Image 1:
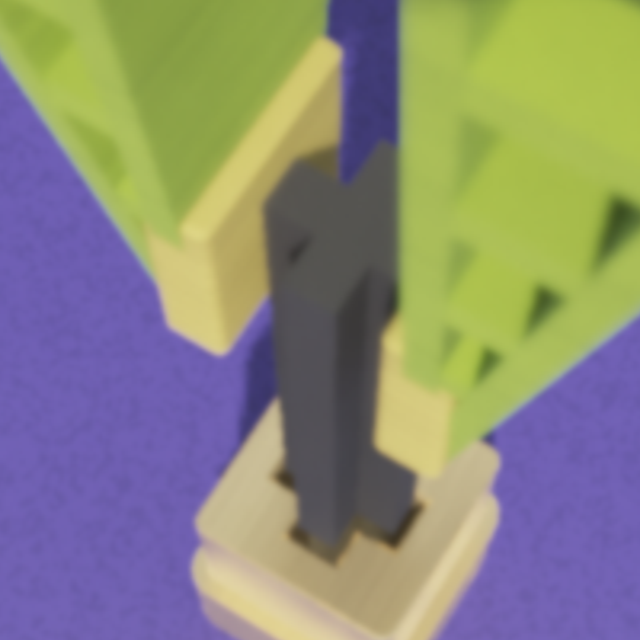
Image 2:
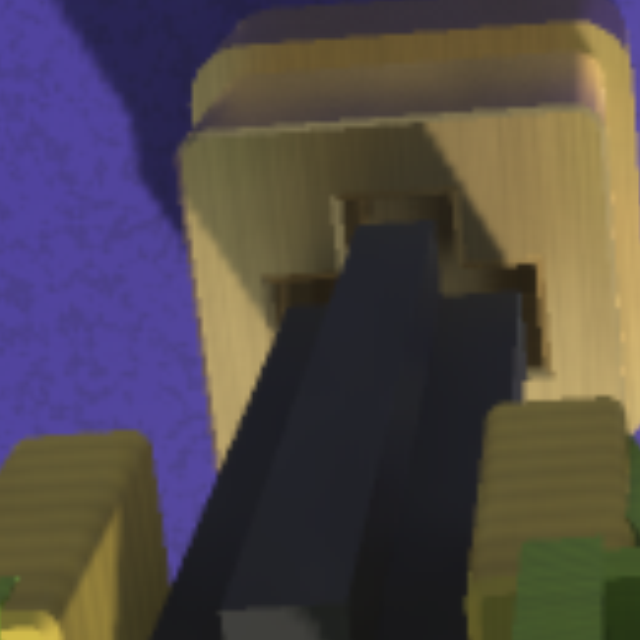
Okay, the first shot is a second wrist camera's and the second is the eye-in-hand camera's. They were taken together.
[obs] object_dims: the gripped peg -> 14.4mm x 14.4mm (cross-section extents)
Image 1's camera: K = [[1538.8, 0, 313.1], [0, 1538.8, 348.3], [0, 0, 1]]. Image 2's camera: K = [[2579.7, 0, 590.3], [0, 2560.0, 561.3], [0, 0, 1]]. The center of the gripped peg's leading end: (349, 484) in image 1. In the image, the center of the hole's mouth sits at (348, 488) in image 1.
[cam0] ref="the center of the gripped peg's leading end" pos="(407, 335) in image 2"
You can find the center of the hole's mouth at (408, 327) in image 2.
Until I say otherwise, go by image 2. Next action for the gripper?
It's lined up and straight, so push it straight in.
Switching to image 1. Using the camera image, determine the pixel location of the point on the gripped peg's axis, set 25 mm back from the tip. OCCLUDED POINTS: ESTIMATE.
(352, 408)
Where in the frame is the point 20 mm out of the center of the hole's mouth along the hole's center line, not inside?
(351, 429)
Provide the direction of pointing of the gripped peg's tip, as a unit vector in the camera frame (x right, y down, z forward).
[0.01, 0.38, 0.92]
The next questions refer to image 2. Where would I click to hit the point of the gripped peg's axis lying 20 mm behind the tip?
(384, 432)
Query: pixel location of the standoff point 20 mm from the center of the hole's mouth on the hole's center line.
(385, 420)
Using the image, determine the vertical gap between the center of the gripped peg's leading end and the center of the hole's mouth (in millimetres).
1.7
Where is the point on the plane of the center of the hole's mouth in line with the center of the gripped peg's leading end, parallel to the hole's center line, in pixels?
(409, 328)
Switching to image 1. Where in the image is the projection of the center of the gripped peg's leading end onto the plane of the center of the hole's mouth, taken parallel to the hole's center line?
(349, 489)
